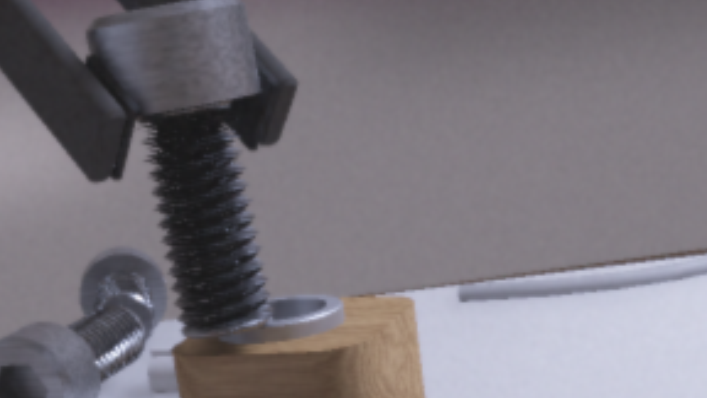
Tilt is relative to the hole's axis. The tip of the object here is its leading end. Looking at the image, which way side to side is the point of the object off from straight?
Right

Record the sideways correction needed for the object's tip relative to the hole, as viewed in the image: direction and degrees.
Left, 2°

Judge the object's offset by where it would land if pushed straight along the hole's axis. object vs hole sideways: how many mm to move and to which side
11.0 mm, right

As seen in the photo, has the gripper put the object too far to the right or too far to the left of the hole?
It has put it too far to the left.

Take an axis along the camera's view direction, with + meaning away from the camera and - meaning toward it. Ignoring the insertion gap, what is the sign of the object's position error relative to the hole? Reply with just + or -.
-
